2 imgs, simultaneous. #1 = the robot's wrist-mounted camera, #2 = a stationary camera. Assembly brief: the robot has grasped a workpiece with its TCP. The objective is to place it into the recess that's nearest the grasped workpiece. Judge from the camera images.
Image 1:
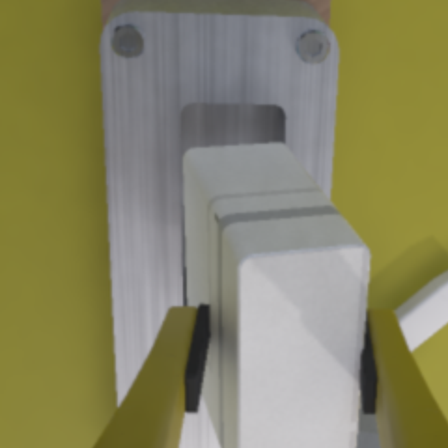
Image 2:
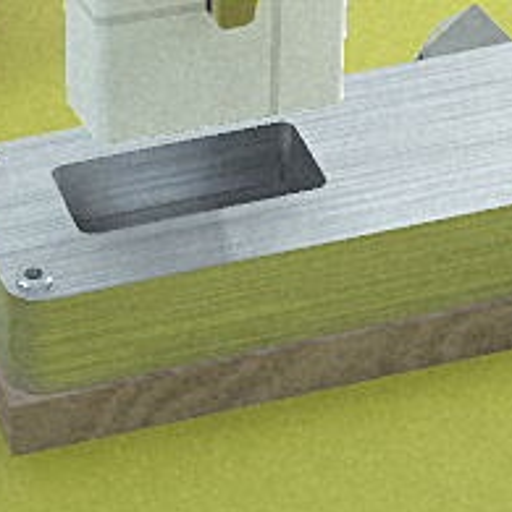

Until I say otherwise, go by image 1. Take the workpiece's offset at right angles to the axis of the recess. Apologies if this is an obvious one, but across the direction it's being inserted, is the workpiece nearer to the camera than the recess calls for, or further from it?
further
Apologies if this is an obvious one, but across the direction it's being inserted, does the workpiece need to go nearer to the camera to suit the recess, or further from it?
nearer
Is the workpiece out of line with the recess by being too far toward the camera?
No
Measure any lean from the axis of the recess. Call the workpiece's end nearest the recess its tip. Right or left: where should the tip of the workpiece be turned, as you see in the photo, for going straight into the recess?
right
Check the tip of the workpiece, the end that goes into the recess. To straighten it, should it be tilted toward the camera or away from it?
Away from it
